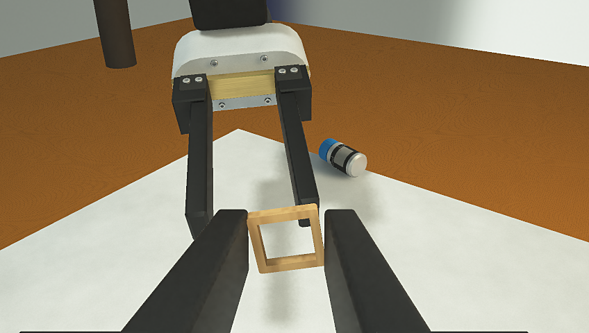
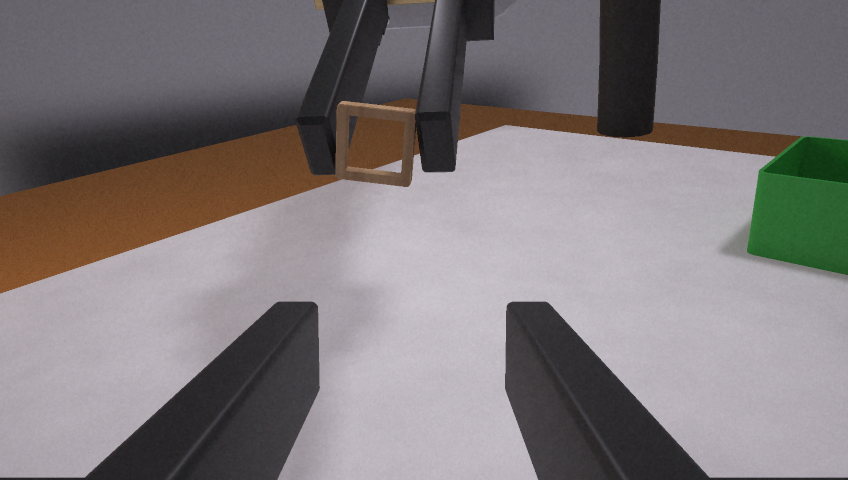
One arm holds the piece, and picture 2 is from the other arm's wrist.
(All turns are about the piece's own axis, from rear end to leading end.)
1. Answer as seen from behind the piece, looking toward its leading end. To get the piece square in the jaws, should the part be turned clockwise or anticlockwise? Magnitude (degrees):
9° clockwise

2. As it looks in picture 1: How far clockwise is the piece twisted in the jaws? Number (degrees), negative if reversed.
-9

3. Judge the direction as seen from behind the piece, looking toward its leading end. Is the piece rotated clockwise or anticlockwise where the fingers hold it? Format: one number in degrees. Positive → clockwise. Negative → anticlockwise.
-9
